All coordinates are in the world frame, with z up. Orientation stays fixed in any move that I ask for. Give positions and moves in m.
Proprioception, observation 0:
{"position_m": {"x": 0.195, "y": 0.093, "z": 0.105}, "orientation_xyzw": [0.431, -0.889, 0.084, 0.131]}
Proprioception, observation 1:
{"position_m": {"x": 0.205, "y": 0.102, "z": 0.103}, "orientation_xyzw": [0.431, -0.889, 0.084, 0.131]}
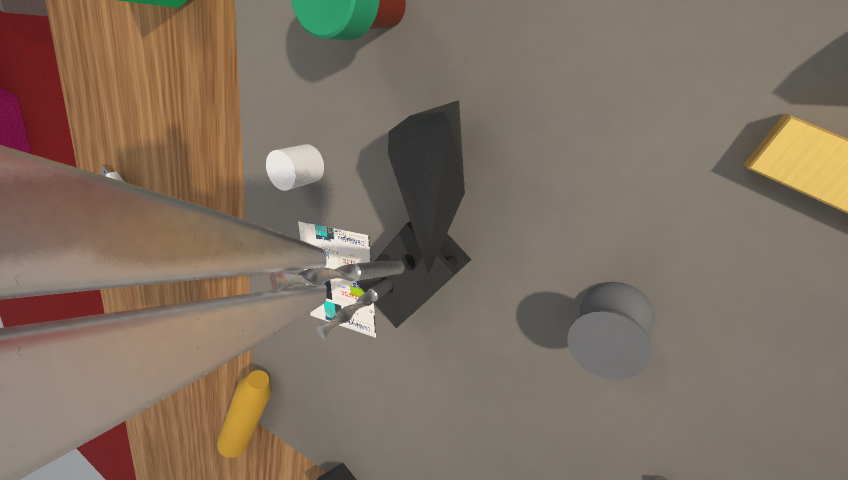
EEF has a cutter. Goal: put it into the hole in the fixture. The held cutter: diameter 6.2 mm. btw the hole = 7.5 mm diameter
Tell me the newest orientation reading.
[0.431, -0.889, 0.084, 0.131]
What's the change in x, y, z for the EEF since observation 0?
{"x": 0.010, "y": 0.009, "z": -0.002}
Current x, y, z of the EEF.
{"x": 0.205, "y": 0.102, "z": 0.103}
